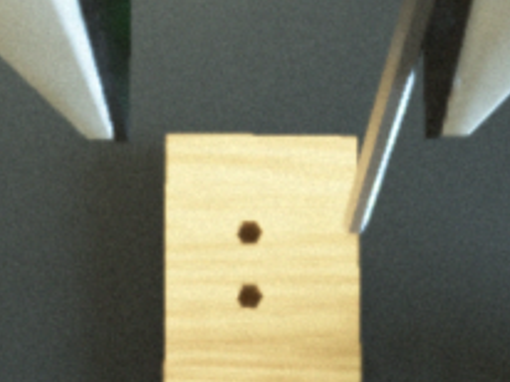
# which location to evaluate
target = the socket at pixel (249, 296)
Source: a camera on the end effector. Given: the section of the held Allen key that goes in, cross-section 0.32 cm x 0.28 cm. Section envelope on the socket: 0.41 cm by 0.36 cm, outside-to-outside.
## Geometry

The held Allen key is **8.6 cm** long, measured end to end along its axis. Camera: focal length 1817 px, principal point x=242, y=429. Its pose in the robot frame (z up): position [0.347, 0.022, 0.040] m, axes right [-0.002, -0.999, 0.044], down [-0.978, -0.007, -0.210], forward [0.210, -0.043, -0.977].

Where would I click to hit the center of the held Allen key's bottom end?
x=353, y=224
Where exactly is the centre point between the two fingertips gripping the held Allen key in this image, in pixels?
x=276, y=67
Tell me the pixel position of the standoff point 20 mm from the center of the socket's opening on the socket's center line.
x=256, y=253
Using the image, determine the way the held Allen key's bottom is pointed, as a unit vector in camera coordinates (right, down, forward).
[-0.02, 0.15, 0.99]
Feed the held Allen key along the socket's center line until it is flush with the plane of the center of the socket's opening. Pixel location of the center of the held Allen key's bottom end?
x=339, y=266
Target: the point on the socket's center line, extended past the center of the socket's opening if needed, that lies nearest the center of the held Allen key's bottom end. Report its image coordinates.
x=255, y=255
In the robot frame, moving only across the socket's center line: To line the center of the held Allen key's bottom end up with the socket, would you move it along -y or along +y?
+y
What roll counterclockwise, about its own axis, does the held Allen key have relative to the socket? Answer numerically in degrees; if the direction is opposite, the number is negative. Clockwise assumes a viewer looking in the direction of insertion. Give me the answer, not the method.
0
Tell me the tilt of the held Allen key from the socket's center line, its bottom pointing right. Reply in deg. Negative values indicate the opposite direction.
1
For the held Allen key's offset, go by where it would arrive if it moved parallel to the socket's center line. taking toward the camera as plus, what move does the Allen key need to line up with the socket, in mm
+7.5 mm
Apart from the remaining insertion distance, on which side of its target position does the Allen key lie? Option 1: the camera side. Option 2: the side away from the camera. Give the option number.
2
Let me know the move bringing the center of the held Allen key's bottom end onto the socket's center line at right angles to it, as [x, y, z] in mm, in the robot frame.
[-4.5, 13.0, 0.0]
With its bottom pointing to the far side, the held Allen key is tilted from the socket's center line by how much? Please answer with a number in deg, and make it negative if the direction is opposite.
4
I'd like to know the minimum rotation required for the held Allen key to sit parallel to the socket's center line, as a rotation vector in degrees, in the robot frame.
[2, 4, 0]
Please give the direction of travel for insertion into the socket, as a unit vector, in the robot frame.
[0.00, 0.00, -1.00]
